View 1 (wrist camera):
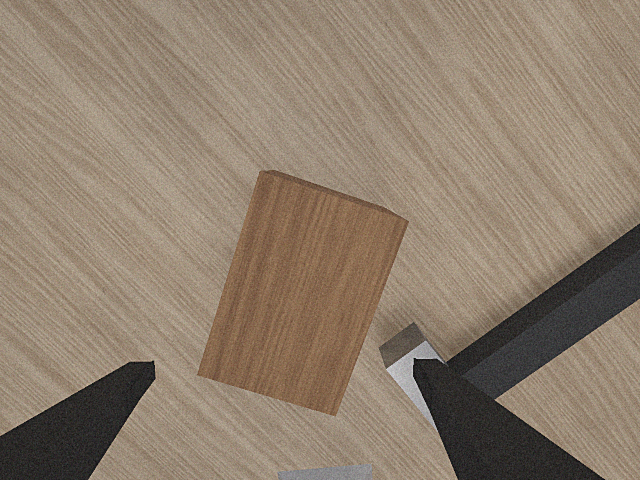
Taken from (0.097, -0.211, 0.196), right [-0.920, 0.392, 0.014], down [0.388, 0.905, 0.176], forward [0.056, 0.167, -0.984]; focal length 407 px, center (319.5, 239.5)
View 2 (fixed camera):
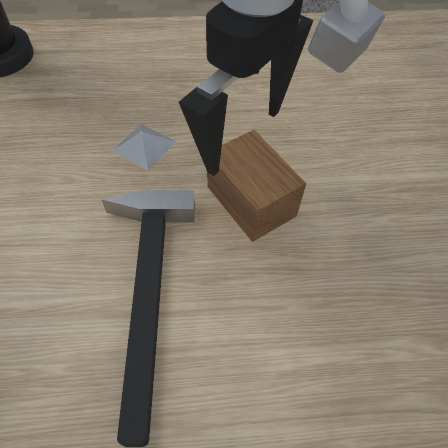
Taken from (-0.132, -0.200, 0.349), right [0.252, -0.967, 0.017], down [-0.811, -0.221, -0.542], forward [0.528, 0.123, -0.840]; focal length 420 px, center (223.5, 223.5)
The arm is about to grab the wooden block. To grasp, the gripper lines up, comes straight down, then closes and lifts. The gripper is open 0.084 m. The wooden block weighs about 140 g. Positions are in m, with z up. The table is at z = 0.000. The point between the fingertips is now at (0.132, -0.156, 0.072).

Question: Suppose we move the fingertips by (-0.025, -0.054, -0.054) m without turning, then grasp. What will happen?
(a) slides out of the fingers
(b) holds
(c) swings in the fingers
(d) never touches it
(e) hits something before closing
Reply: a

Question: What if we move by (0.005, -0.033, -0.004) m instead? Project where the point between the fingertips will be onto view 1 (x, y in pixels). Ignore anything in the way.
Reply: (229, 279)

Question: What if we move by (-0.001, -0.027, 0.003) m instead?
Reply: (251, 298)

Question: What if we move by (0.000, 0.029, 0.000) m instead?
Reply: (319, 441)

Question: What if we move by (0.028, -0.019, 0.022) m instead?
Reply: (156, 386)

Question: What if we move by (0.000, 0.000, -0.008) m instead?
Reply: (286, 357)
